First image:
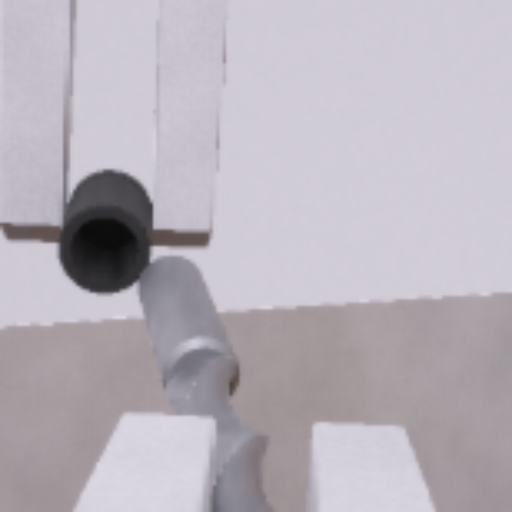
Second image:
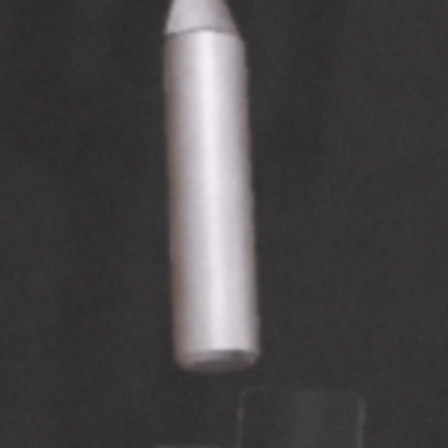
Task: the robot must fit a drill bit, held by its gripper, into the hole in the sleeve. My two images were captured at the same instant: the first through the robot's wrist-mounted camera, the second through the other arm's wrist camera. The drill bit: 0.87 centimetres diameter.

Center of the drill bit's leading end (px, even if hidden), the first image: [170, 285]
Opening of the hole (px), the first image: [104, 250]
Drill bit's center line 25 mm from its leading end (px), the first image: [191, 346]
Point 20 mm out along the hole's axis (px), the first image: [99, 288]
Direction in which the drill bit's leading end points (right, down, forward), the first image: [-0.22, -0.28, 0.93]
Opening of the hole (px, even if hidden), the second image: [301, 394]
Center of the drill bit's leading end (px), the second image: [217, 365]
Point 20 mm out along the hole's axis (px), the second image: [308, 199]
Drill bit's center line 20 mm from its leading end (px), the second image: [209, 179]
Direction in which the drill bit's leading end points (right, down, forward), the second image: [0.06, 0.98, -0.19]
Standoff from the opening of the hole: 3 mm
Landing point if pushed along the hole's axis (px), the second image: [215, 395]
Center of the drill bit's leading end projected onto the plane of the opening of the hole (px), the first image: [170, 279]
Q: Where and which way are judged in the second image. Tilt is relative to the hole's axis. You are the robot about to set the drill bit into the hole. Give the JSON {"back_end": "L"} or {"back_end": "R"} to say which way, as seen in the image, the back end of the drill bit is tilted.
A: {"back_end": "L"}
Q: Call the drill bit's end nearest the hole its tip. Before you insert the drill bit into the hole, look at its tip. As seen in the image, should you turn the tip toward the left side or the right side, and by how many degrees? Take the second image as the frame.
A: The left side, 5 degrees
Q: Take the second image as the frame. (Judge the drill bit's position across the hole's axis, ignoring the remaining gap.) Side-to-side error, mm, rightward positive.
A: -9 mm
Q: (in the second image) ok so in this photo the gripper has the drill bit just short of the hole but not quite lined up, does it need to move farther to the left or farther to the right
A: farther to the right
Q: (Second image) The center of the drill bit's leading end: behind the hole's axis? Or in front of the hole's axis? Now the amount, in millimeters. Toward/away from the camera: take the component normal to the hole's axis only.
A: 4 mm behind
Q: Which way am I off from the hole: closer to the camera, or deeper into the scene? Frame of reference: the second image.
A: Deeper into the scene.
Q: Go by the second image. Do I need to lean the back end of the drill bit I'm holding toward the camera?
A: Yes.
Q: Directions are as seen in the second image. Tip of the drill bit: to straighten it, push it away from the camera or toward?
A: Away
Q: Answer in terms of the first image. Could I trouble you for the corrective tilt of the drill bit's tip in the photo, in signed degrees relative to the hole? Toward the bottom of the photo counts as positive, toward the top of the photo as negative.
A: +2°
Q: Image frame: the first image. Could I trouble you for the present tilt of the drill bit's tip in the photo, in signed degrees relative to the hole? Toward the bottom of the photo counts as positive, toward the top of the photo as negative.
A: -2°
